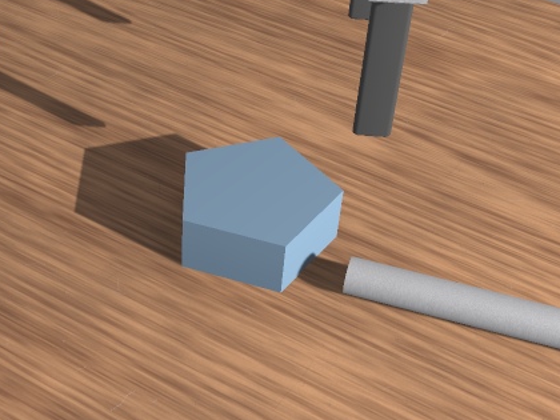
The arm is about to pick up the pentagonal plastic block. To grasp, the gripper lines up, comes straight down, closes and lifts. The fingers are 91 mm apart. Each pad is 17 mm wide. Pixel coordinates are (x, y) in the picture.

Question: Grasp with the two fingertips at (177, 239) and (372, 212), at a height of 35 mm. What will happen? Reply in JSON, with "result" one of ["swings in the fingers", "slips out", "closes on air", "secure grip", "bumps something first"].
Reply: {"result": "closes on air"}
